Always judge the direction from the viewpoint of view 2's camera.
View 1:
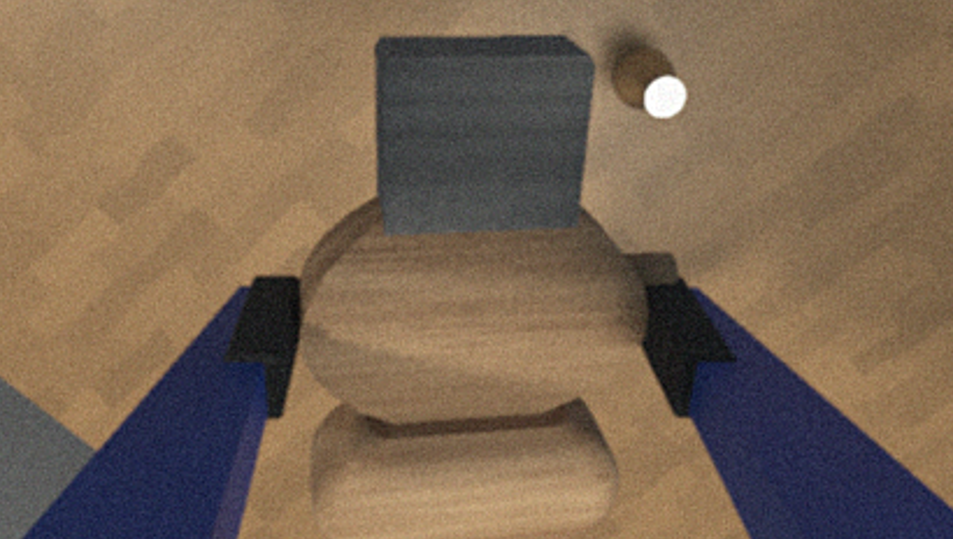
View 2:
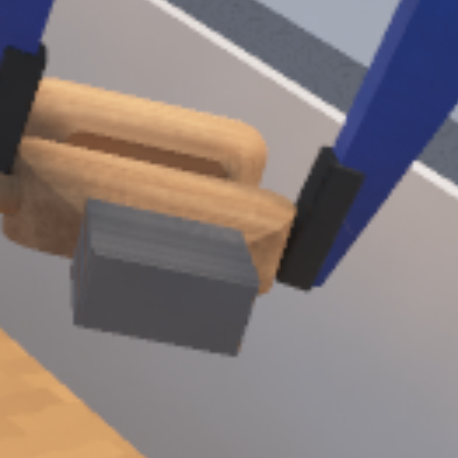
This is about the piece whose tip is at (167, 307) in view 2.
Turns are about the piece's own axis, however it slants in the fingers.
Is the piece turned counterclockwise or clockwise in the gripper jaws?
Counterclockwise

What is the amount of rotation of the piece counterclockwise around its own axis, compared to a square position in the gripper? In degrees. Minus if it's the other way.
7
